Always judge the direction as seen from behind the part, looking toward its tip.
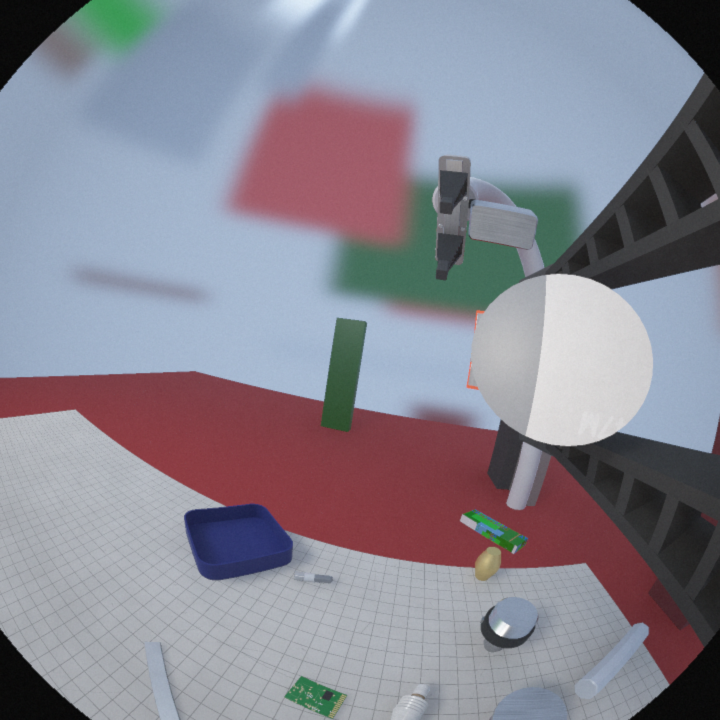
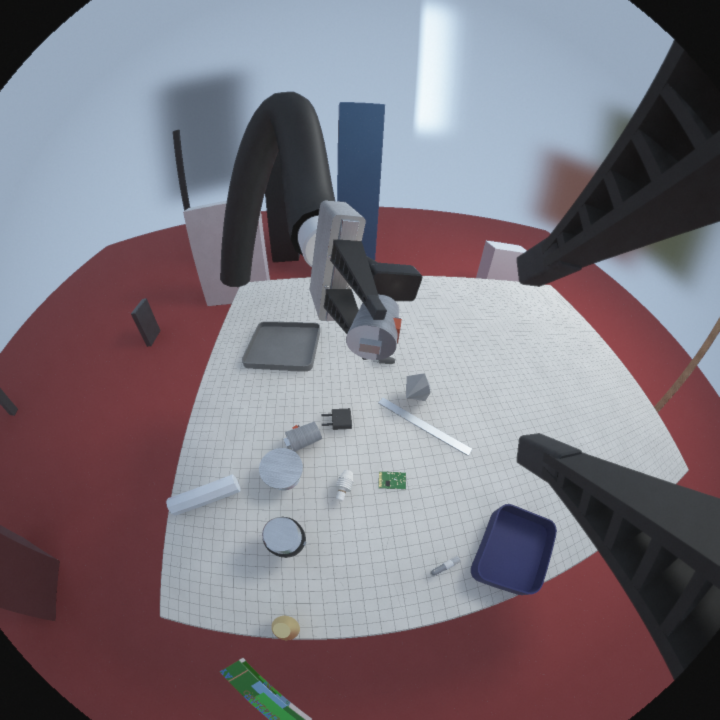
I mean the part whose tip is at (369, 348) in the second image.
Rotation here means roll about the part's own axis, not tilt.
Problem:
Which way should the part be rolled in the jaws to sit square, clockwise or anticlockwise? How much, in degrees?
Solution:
Anticlockwise, 8.4 degrees
